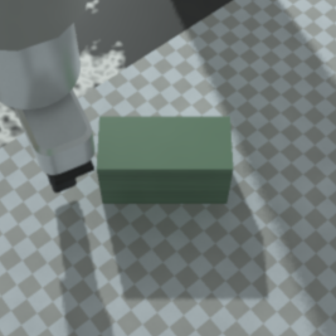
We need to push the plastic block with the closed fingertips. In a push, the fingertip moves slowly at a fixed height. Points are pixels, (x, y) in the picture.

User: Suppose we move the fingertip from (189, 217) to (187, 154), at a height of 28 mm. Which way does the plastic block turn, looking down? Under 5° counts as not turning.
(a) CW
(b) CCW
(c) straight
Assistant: b
